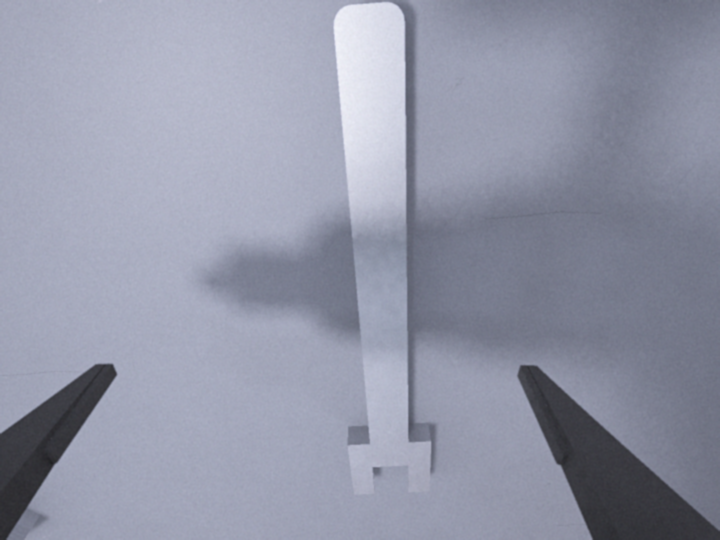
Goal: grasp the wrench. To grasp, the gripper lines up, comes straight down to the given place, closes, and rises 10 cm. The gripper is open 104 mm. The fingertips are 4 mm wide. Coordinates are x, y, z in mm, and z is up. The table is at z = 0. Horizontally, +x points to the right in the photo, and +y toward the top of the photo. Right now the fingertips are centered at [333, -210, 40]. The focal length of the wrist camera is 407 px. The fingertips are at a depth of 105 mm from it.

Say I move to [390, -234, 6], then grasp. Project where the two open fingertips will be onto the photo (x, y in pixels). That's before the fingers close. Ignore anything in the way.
[345, 348] and [633, 349]

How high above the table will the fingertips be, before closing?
6 mm

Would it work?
Yes
